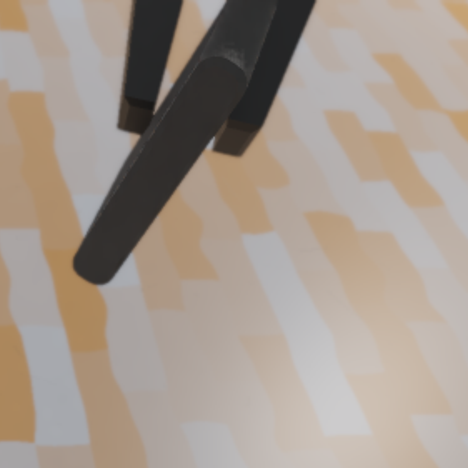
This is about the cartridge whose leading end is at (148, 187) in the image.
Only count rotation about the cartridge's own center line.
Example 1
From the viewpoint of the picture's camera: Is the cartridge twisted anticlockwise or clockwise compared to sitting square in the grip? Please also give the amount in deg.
Clockwise, 16°
